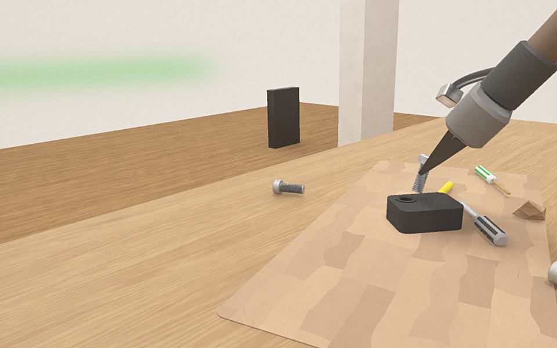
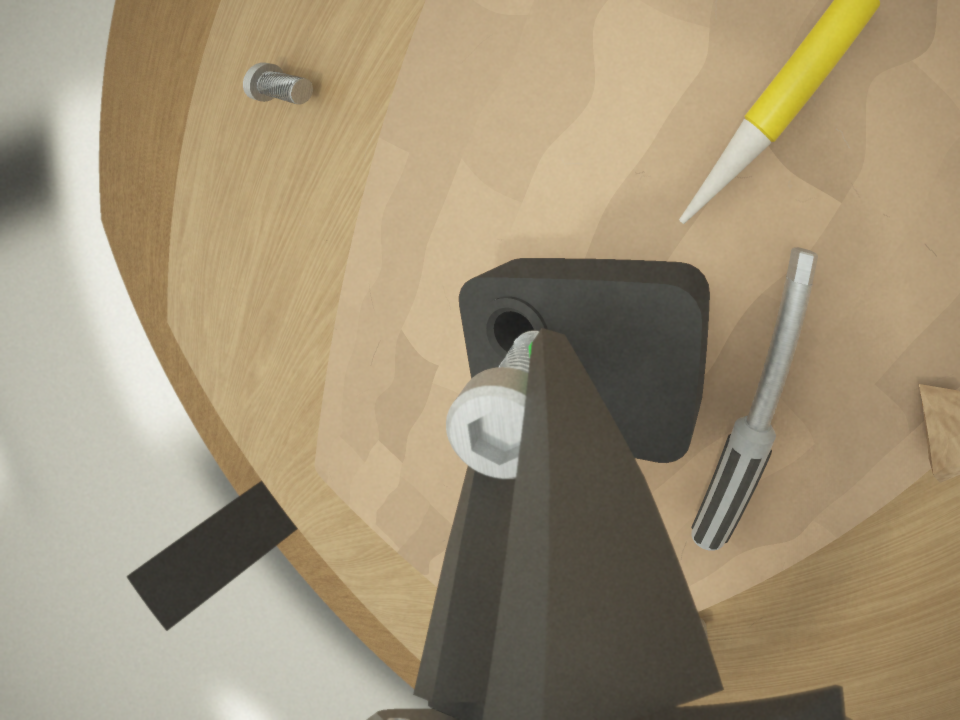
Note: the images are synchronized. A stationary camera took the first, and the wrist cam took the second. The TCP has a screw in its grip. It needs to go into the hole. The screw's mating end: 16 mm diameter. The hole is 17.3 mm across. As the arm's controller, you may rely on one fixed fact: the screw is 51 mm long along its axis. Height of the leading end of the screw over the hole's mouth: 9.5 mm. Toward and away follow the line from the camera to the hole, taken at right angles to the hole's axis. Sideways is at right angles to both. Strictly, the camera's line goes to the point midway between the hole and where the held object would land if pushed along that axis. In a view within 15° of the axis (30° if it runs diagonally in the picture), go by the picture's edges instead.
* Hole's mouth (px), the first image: (406, 198)
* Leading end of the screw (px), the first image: (416, 191)
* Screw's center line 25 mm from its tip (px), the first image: (422, 174)
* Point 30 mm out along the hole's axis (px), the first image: (407, 177)
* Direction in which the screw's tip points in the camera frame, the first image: [-0.26, 0.94, 0.21]
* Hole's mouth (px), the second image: (511, 335)
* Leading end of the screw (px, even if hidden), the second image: (536, 352)
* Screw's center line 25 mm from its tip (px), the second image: (520, 386)
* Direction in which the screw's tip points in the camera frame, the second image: [0.28, -0.39, 0.88]
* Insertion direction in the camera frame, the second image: [0.54, -0.41, 0.73]
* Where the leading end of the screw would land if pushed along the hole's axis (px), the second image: (548, 341)
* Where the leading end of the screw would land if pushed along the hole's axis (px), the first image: (416, 197)
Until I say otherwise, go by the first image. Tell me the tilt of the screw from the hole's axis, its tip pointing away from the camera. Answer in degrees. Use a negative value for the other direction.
-9
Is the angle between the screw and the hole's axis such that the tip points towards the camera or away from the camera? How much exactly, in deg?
9° towards
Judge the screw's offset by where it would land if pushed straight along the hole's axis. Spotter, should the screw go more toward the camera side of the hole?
Yes
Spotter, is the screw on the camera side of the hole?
No
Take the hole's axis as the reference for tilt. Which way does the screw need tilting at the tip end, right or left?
Right
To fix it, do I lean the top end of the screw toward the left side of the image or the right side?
Left side
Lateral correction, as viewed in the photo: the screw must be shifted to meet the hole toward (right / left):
Left
